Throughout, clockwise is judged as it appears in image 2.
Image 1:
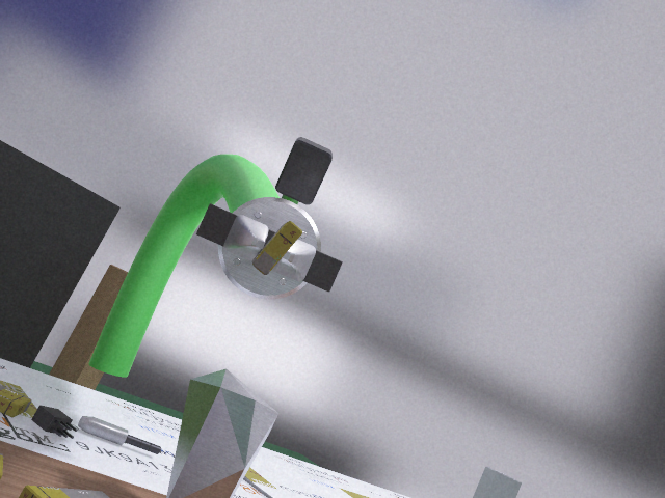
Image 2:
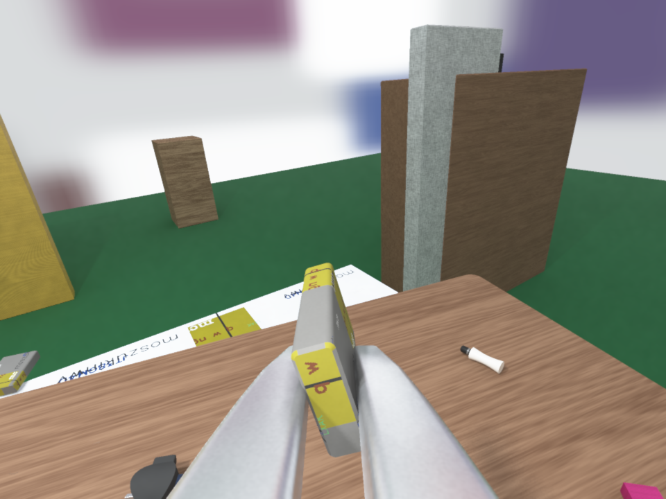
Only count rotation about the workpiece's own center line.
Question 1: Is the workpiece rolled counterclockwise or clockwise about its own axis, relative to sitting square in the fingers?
Counterclockwise

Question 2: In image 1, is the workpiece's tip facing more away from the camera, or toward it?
Toward

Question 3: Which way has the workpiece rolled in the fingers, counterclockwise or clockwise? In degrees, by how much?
Counterclockwise, 17 degrees
